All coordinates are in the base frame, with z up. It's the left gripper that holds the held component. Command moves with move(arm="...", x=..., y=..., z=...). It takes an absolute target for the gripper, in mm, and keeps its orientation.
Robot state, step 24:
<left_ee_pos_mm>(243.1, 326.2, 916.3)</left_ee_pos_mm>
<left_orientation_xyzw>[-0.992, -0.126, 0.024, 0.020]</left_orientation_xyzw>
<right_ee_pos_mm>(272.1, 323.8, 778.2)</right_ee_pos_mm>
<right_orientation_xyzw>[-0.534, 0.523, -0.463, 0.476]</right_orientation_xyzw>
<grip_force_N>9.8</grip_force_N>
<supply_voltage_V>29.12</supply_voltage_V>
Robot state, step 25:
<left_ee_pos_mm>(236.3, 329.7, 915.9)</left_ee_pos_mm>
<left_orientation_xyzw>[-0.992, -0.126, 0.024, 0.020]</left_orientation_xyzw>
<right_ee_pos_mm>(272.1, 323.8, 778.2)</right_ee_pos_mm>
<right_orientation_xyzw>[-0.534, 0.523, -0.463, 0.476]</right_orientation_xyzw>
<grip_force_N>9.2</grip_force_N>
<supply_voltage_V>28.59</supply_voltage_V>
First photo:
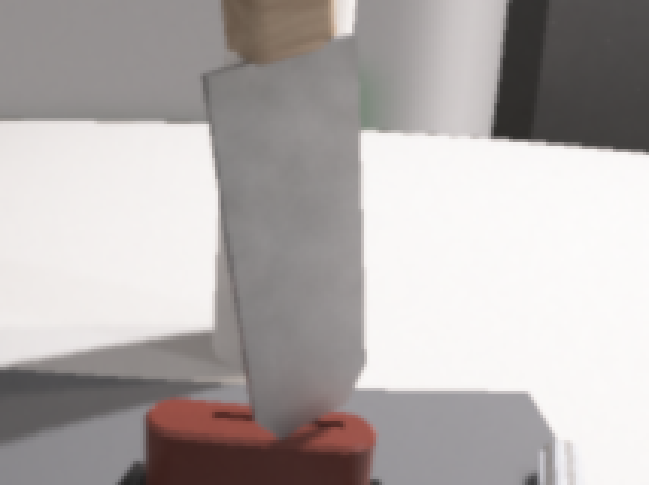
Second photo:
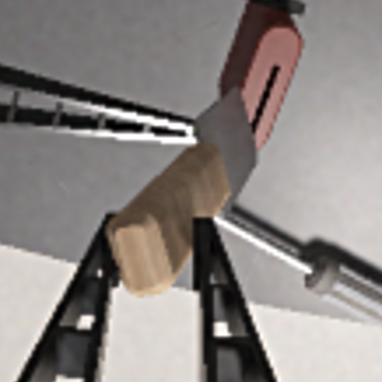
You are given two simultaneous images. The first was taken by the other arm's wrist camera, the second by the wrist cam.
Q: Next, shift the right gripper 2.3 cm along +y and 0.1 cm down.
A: move(arm="right", x=272.1, y=346.8, z=777.2)
